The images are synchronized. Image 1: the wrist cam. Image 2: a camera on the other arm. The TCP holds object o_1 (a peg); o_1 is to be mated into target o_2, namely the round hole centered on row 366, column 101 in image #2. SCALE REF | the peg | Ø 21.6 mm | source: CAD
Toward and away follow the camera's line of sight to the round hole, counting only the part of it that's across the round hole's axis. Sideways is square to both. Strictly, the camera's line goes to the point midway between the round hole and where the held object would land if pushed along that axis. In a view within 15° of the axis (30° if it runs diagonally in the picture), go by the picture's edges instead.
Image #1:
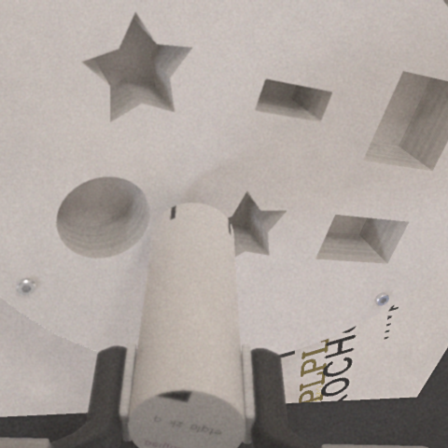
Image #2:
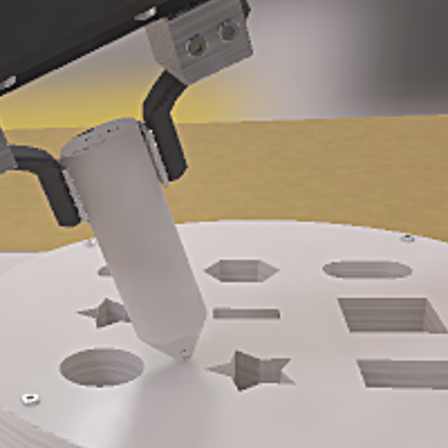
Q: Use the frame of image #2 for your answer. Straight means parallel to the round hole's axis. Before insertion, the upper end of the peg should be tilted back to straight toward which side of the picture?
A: Right

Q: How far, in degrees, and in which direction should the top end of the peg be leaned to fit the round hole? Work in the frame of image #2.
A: 18.6° to the right

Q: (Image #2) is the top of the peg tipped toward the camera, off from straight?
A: yes

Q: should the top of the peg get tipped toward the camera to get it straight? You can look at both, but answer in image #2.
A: no
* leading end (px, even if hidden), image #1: (193, 210)
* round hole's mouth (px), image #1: (104, 219)
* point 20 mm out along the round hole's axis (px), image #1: (120, 261)
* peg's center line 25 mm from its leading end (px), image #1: (191, 265)
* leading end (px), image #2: (185, 357)
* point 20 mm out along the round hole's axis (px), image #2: (99, 306)
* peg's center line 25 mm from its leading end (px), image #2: (157, 288)
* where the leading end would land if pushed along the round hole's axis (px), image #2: (185, 360)
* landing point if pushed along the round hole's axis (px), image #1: (192, 208)

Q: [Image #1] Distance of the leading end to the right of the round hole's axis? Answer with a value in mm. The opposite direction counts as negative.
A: 23

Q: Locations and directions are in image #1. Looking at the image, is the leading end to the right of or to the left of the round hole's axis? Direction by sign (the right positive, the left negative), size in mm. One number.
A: 23
